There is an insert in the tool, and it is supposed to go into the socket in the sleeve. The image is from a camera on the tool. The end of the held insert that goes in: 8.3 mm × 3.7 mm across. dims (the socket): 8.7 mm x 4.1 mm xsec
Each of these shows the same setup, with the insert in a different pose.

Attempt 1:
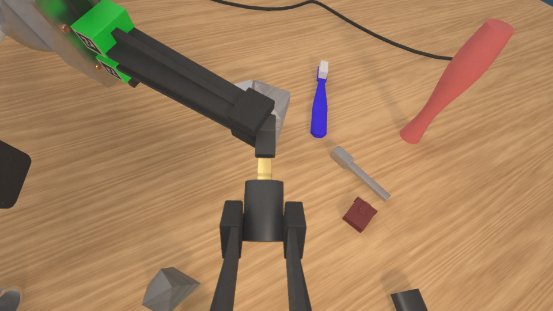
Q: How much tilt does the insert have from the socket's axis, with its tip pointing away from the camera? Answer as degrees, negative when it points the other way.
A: 0
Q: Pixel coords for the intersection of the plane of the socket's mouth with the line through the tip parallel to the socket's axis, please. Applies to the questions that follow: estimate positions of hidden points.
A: (265, 156)

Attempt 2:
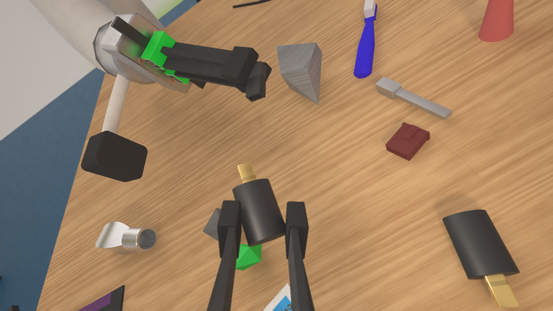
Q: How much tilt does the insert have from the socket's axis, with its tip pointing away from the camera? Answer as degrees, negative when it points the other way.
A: 9
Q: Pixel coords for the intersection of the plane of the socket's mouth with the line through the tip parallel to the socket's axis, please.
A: (248, 95)

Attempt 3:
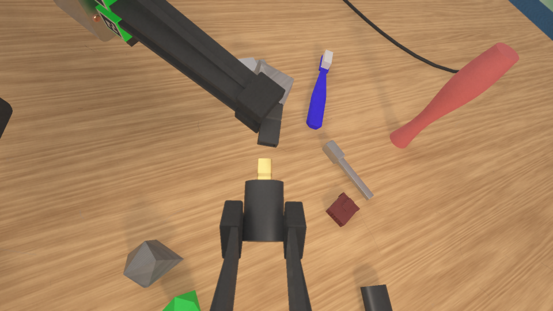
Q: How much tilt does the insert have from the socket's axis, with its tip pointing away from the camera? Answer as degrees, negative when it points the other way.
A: 5
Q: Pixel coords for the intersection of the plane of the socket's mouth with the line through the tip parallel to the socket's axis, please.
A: (266, 146)

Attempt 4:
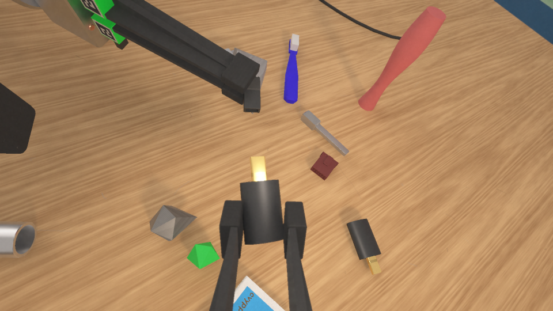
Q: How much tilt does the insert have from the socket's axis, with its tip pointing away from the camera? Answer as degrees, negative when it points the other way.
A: -8
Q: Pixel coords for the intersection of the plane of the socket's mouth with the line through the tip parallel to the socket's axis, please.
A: (256, 86)

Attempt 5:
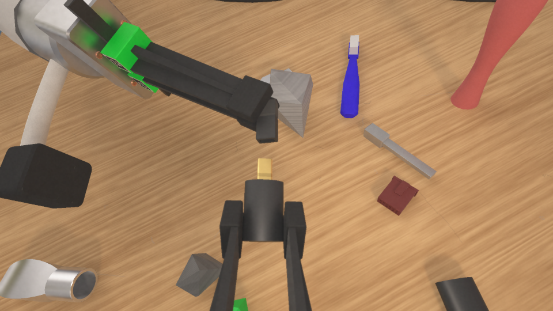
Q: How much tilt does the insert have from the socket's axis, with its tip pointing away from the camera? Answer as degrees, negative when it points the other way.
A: 1
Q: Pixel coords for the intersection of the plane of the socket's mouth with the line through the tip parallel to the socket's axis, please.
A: (265, 143)

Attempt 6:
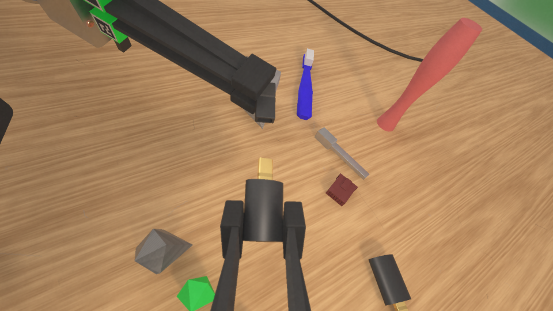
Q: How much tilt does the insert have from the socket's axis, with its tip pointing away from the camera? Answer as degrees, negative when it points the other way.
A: -1
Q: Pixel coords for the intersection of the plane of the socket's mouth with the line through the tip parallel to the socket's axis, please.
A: (266, 120)

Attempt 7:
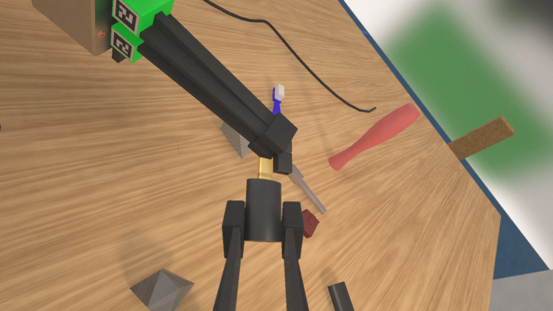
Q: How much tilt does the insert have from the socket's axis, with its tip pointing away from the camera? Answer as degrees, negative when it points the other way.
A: 0
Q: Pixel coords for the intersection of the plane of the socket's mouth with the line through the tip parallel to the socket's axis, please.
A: (265, 156)

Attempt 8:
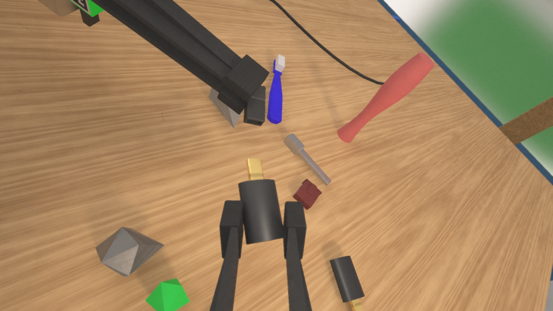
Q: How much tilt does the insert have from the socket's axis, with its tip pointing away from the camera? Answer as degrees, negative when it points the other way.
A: -2
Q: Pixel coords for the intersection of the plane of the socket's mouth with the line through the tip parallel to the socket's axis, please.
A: (254, 120)
